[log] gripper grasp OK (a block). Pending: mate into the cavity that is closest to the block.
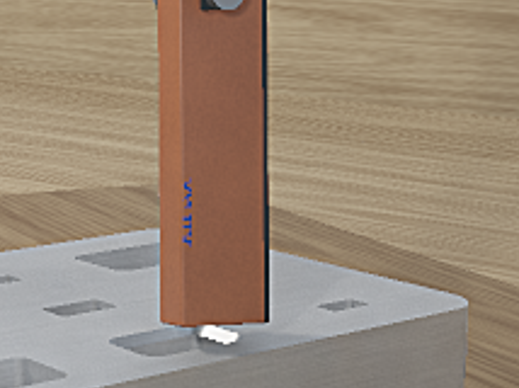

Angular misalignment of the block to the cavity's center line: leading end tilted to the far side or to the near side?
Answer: near side
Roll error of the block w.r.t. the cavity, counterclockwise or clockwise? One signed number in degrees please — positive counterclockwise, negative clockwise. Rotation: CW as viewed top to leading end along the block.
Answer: -12
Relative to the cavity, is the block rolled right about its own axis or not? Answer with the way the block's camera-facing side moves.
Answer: no
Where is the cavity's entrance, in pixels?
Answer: (175, 339)
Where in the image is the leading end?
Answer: (214, 322)
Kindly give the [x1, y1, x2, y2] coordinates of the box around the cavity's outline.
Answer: [114, 324, 236, 354]
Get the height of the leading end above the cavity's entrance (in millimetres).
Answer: 3.8
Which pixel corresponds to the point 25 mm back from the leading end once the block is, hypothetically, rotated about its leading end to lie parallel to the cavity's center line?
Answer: (218, 203)
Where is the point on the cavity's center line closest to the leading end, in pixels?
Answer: (176, 321)
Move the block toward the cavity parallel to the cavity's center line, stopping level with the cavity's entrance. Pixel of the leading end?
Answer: (214, 340)
